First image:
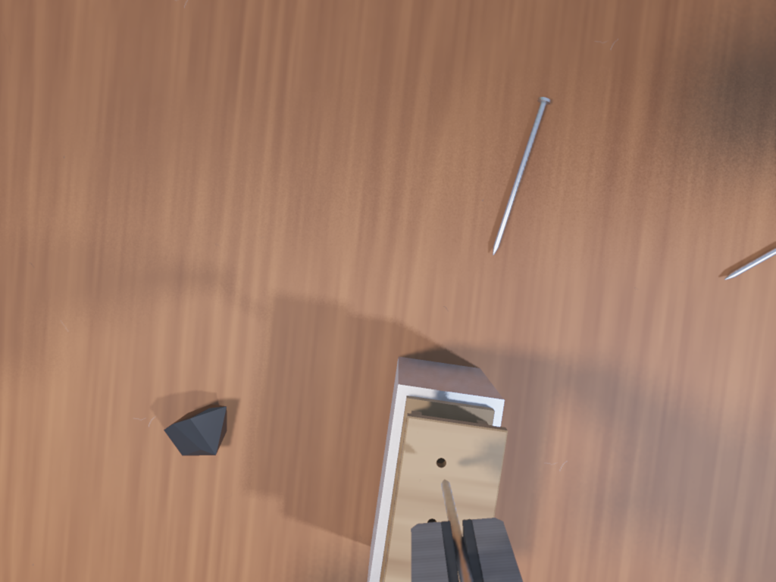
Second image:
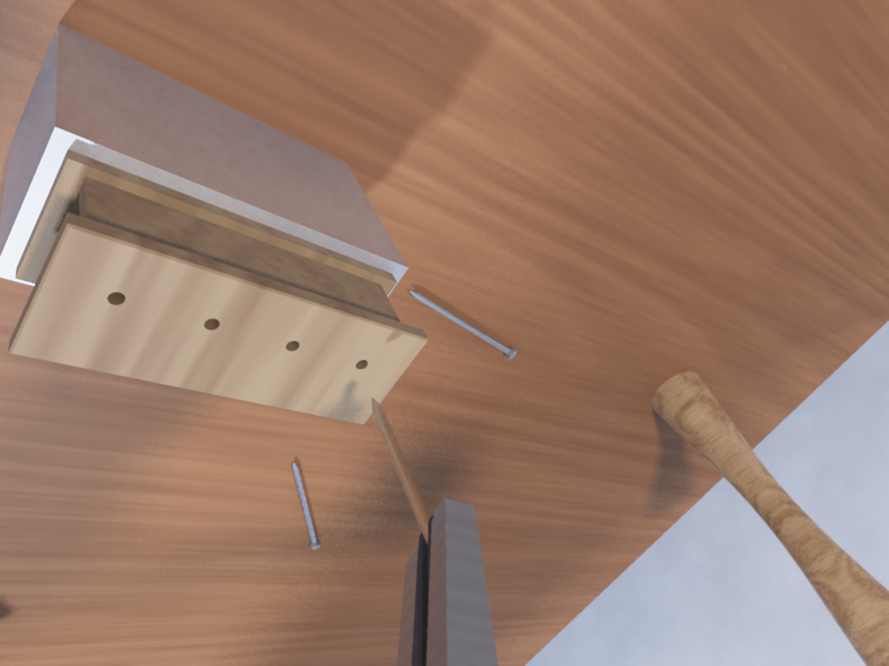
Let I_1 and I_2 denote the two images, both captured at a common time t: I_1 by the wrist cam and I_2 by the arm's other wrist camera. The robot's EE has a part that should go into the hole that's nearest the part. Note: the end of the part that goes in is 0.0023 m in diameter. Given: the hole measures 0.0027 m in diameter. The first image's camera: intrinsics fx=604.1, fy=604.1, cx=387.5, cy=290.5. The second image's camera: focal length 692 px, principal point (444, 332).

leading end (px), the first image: (444, 479)
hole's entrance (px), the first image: (441, 462)
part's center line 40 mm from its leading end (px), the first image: (461, 559)
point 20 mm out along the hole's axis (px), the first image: (447, 491)
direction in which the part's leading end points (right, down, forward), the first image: [0.01, -0.05, 1.00]
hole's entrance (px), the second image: (361, 364)
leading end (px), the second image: (372, 397)
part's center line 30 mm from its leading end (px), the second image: (424, 521)
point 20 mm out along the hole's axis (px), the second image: (392, 434)
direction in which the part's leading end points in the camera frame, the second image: [-0.37, -0.63, 0.68]
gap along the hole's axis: 10 mm
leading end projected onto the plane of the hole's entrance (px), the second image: (358, 364)
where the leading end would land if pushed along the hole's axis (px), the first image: (441, 466)

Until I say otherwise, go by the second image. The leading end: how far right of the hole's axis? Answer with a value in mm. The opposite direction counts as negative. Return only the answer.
-1

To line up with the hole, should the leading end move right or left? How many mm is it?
right, 1 mm
